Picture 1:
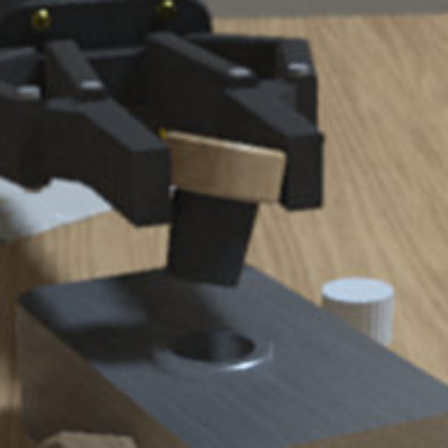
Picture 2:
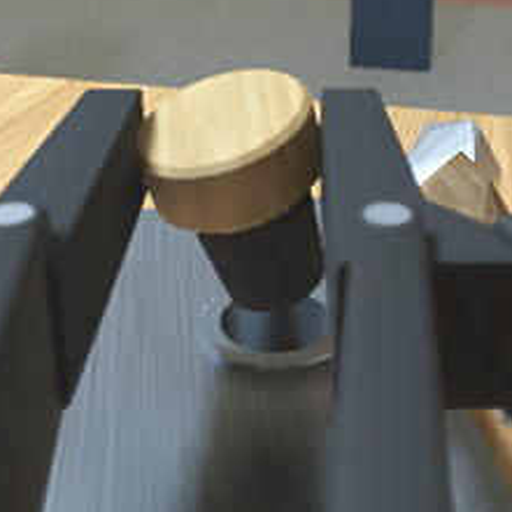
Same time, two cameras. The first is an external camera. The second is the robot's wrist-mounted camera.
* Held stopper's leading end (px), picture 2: [276, 274]
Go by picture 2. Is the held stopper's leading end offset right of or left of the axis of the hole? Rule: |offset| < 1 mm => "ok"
ok
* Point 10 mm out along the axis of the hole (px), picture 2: [275, 268]
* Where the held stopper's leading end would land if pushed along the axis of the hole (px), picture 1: [201, 336]
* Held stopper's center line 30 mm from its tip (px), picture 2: [220, 119]
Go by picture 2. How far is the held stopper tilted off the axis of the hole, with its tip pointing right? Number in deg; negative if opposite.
15
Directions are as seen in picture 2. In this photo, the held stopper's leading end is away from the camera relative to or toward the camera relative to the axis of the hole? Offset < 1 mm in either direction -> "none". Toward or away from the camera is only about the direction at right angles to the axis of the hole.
Toward
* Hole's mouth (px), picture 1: [212, 346]
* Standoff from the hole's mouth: 13 mm
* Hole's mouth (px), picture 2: [275, 319]
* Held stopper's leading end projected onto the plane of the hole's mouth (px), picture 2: [276, 343]
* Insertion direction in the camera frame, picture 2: [0.00, 0.94, 0.35]
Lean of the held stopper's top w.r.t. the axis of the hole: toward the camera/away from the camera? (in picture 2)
Toward
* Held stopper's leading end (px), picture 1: [200, 280]
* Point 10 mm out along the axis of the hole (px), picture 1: [212, 303]
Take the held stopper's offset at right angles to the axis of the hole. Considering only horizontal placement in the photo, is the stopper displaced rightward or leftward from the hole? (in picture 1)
It's displaced leftward.
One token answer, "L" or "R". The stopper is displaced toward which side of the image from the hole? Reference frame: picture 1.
L
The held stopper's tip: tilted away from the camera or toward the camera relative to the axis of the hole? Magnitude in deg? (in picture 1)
Toward, 15 degrees
